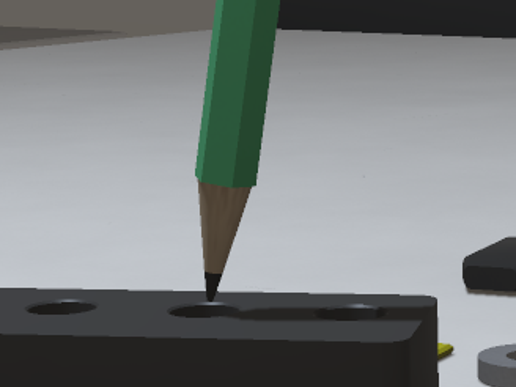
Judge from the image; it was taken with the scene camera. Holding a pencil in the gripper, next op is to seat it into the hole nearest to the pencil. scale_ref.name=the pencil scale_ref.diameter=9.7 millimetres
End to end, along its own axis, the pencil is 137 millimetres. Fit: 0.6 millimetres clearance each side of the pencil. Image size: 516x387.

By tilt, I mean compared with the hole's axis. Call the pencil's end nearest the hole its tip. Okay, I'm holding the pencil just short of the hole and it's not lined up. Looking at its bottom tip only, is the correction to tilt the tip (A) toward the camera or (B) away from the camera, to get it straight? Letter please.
A

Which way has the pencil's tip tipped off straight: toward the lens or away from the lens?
Away from the lens, by 3°.

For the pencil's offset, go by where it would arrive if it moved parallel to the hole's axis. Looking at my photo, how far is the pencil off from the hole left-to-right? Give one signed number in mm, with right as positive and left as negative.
+0.9 mm

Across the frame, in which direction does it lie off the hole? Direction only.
right

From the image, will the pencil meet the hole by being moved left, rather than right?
Yes

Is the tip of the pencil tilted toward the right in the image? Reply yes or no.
no

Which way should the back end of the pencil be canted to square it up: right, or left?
It should be canted left.

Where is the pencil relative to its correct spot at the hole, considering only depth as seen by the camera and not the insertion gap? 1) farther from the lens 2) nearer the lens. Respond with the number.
2

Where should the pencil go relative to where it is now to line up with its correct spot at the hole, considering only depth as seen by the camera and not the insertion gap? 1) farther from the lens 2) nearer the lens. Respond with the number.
1

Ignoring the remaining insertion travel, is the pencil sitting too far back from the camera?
No.
